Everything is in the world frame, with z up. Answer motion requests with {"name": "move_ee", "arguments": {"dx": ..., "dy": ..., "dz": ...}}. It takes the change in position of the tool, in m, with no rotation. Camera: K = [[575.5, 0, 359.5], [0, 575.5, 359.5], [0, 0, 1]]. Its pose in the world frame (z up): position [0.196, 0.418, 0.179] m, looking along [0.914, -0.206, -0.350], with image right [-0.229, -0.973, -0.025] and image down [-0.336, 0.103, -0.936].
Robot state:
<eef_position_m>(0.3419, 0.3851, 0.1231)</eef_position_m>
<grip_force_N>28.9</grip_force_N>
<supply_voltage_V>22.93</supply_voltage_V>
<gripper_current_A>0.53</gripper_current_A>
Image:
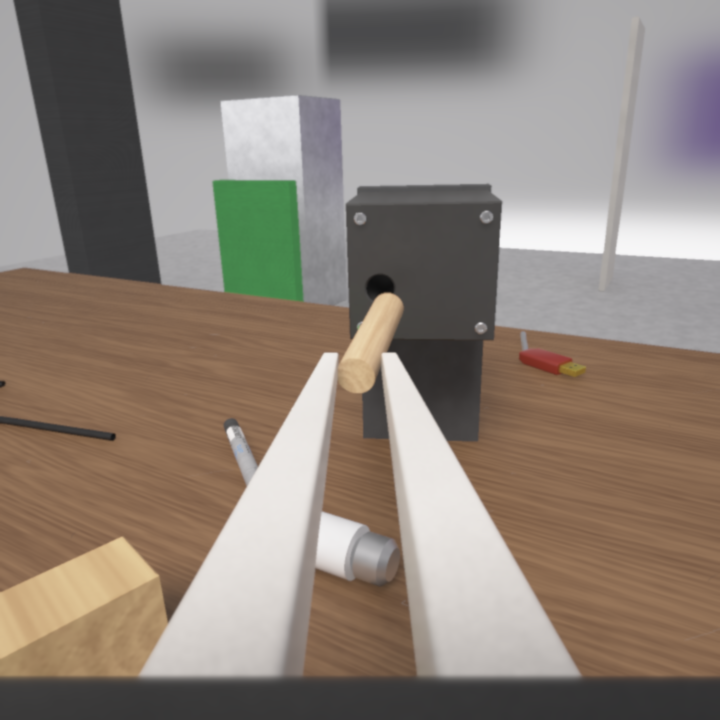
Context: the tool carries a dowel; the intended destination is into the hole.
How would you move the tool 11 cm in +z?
{"name": "move_ee", "arguments": {"dx": 0.0000, "dy": 0.0000, "dz": 0.1100}}
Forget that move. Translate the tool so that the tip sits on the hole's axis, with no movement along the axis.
{"name": "move_ee", "arguments": {"dx": 0.0016, "dy": 0.0046, "dz": -0.0006}}
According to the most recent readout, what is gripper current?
0.53 A
